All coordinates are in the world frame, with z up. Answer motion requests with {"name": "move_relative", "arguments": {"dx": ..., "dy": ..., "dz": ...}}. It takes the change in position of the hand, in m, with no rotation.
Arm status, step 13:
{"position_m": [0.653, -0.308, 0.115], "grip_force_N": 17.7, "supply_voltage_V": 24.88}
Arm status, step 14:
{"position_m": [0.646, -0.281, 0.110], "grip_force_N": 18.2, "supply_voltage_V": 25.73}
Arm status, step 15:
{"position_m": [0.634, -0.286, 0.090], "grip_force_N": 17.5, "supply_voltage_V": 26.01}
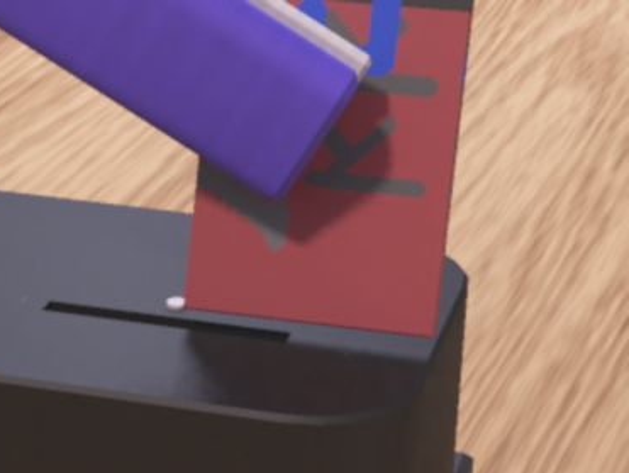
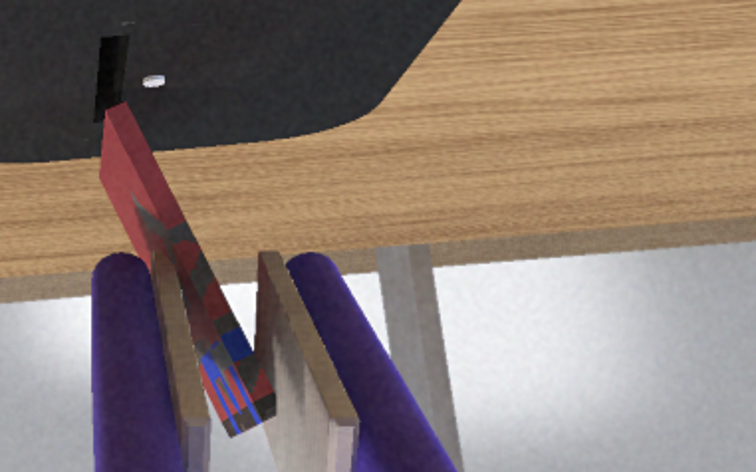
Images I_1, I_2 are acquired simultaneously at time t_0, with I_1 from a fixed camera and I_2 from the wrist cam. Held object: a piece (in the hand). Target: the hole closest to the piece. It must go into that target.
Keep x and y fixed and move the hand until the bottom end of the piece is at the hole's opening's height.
{"name": "move_relative", "arguments": {"dx": 0.000, "dy": 0.000, "dz": -0.002}}
